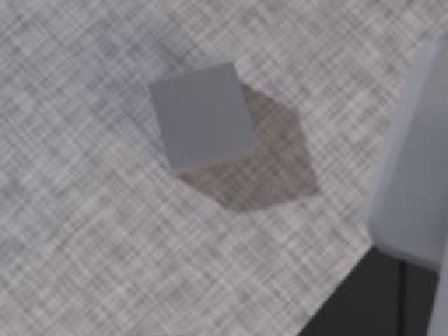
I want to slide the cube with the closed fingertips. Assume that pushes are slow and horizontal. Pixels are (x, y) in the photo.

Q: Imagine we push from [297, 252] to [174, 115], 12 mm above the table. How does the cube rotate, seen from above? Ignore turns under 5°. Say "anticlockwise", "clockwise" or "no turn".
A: clockwise
